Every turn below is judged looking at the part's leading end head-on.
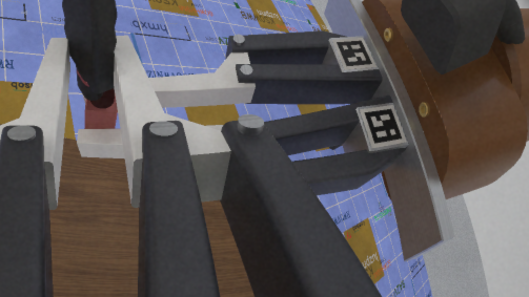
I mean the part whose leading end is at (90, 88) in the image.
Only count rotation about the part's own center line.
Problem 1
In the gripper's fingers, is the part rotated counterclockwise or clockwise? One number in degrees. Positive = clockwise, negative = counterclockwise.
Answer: 24
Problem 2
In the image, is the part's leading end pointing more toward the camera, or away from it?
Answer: Away
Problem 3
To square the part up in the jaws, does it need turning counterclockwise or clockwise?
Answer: Counterclockwise
